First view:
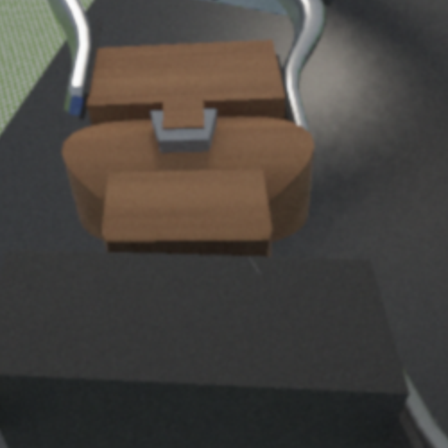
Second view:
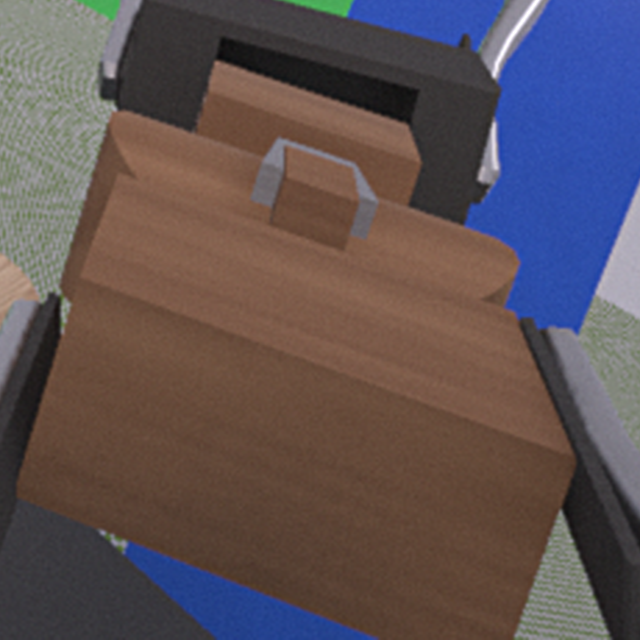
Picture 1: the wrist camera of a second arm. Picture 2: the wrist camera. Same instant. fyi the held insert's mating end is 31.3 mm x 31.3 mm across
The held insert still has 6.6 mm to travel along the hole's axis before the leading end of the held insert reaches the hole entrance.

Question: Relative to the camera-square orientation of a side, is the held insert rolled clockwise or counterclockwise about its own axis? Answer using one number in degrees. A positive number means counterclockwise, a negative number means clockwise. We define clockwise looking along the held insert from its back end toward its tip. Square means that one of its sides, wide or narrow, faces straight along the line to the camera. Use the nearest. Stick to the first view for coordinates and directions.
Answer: -3
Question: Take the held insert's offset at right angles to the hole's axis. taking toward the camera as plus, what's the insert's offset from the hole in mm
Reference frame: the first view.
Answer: -1.3 mm
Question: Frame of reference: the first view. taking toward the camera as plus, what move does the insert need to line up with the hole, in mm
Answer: +1.3 mm
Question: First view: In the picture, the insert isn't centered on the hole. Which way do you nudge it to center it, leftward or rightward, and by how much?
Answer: Leftward, 2.1 mm
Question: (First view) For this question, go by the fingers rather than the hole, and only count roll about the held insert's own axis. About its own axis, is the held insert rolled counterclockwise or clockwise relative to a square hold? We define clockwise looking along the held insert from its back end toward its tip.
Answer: Clockwise
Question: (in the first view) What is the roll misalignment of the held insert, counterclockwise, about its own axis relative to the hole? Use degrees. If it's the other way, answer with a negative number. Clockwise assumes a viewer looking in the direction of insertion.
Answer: -3
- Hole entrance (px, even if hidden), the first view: (179,315)
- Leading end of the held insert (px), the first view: (190,285)
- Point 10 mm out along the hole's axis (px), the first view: (179,265)
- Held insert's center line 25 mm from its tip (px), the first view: (188,181)
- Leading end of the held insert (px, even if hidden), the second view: (281,179)
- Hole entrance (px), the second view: (294,157)
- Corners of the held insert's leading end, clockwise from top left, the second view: (219,63), (399,123), (343,296), (166,233)
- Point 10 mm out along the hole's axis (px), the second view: (296,185)
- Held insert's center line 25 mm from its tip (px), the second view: (282,265)
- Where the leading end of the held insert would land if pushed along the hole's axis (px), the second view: (280,161)
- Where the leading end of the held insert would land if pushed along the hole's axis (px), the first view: (191,319)
